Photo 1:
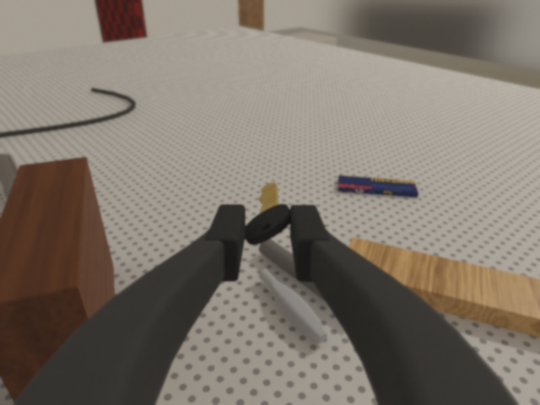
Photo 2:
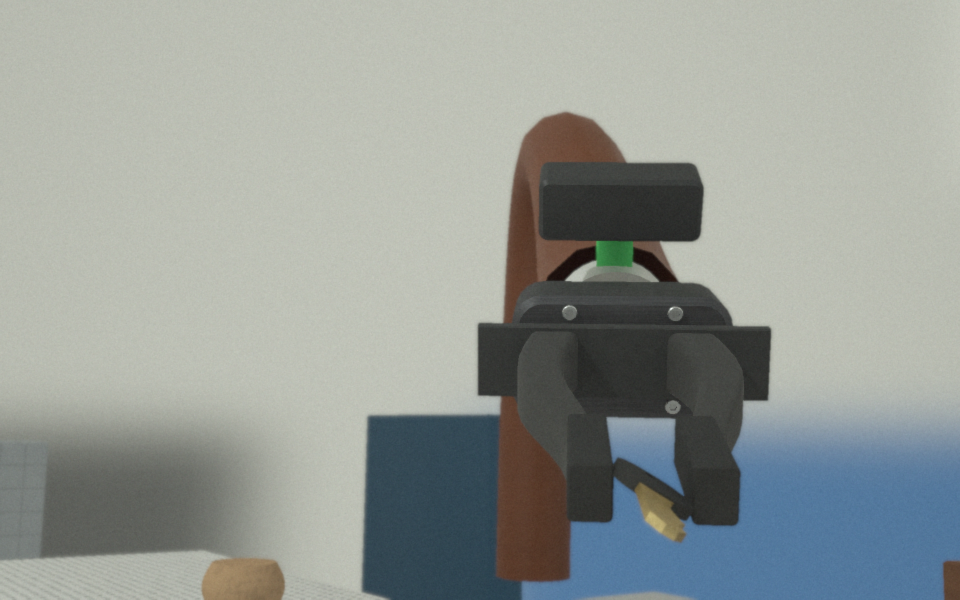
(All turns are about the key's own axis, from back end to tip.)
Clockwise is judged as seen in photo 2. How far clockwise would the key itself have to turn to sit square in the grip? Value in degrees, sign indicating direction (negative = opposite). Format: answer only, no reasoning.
-30.7

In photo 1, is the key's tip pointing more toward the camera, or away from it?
Away

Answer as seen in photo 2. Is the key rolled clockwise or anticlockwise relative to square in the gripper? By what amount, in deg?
Clockwise, 30.7 degrees

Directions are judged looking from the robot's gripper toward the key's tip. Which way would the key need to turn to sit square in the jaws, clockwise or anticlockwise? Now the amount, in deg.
Clockwise, 30.7 degrees
